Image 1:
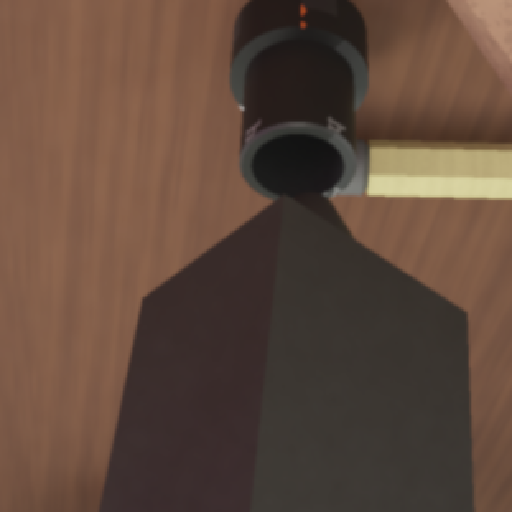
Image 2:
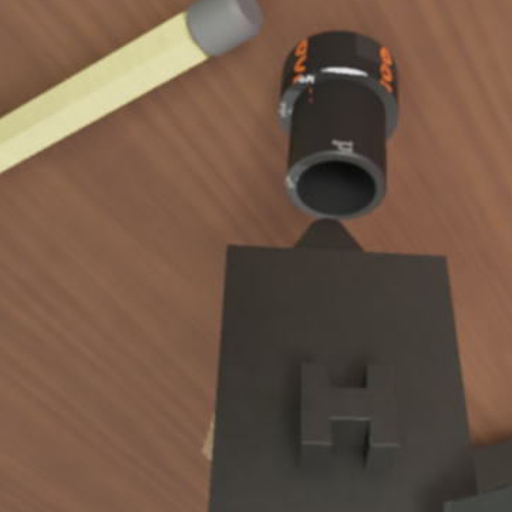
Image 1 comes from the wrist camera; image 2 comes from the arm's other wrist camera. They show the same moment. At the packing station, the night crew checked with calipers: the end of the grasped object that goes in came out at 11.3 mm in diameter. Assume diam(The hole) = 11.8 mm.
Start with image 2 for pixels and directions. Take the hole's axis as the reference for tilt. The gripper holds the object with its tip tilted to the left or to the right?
The tip is tilted to the left.

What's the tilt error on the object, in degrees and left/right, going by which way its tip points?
3° left

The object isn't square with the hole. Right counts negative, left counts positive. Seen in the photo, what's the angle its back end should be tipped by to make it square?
3°

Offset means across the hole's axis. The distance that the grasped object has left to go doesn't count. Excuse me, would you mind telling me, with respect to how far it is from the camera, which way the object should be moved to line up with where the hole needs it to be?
Nearer the camera

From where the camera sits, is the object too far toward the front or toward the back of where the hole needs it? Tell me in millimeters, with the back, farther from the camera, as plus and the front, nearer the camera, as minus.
+1.3 mm

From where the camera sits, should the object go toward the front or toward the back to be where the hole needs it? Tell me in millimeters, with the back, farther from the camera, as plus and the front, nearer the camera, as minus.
-1.3 mm

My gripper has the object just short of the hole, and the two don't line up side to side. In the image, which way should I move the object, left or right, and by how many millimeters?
Right, 1.2 mm

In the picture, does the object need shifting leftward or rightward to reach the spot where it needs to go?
It needs shifting rightward.

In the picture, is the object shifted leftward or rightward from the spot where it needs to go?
It's shifted leftward.

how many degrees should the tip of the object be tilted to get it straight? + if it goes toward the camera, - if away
+2°

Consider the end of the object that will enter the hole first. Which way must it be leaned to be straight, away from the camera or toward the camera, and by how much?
Toward the camera, 2°
